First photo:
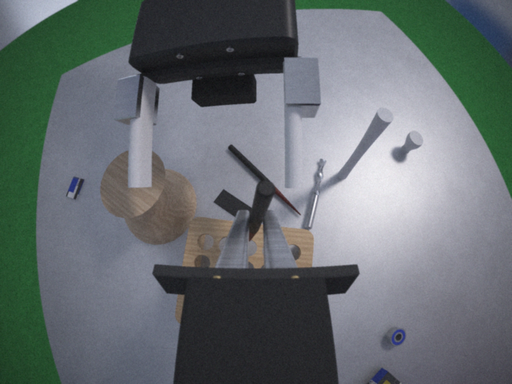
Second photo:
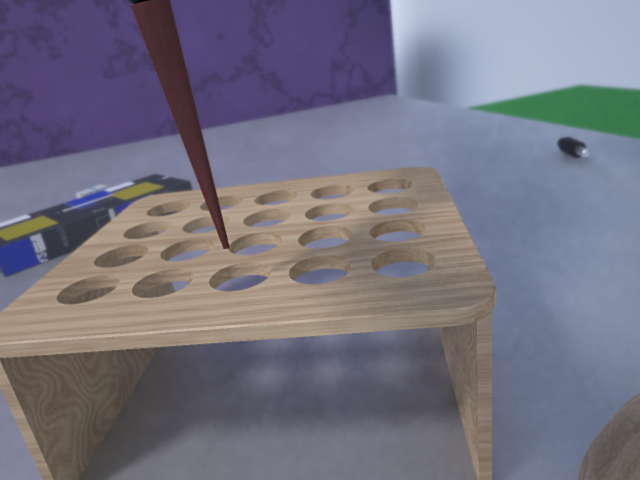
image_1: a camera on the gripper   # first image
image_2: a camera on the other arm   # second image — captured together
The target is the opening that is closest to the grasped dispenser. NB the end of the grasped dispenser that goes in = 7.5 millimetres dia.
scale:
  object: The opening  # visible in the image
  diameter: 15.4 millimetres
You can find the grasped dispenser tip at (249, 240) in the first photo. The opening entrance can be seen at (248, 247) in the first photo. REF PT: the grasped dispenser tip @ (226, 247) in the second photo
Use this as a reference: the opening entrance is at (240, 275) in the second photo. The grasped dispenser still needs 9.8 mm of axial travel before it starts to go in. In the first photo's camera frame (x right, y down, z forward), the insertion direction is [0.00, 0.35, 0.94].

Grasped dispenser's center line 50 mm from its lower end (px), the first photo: (253, 228)
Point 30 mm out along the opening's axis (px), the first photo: (247, 242)
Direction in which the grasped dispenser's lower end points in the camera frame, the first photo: [-0.08, 0.35, 0.93]
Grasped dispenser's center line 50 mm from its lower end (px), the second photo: (154, 16)
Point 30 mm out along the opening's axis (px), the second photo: (214, 157)
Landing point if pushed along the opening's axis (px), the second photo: (234, 285)
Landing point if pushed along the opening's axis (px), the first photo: (249, 242)

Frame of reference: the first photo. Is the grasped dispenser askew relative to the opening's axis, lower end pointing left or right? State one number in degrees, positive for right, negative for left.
-4

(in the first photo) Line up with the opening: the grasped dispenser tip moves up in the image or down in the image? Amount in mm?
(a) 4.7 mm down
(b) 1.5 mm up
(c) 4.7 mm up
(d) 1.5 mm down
a

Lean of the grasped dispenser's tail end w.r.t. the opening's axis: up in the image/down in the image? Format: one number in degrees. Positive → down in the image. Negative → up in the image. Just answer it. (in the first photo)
0
